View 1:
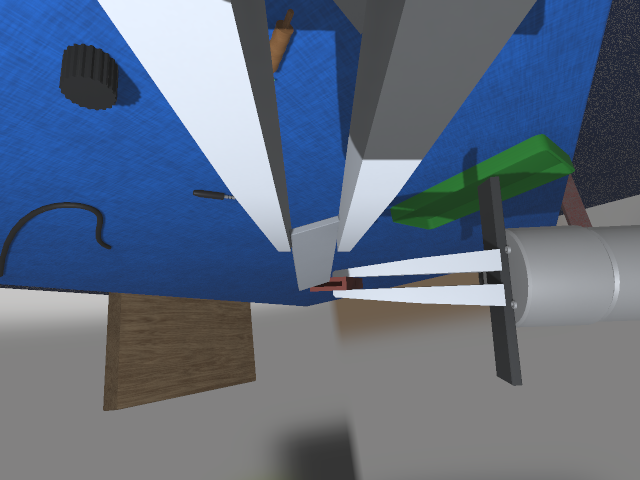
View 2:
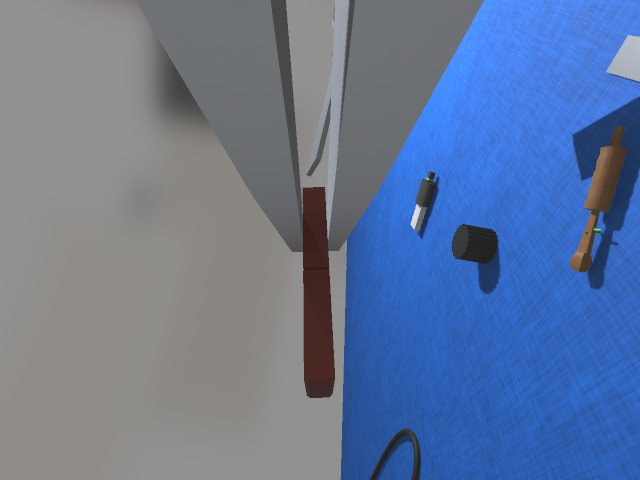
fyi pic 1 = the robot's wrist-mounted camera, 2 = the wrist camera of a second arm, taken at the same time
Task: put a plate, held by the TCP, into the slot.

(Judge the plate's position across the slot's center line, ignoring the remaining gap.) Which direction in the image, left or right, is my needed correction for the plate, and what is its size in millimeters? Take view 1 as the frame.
Right, 2.0 mm
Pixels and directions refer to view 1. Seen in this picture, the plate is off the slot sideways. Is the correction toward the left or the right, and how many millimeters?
Toward the right, 2.0 mm
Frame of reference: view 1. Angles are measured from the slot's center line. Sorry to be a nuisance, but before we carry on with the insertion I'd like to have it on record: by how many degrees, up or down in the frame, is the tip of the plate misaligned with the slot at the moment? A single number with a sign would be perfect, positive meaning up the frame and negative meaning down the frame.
-14°
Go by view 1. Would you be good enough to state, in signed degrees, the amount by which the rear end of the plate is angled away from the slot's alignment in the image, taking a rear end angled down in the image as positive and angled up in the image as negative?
-14°
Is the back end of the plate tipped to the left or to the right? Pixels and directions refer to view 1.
right
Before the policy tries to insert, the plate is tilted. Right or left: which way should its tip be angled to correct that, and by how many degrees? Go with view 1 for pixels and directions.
Right, 16 degrees
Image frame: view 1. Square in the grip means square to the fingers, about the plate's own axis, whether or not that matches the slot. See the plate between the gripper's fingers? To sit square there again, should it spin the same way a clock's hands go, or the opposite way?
It should spin the same way as a clock's hands, by 18°.
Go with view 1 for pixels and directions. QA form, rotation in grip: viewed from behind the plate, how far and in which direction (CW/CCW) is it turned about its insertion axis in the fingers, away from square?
18° CCW
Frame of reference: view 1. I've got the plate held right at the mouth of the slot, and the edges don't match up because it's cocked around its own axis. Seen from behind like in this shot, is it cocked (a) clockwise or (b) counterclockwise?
b
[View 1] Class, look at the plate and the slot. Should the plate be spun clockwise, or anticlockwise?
clockwise
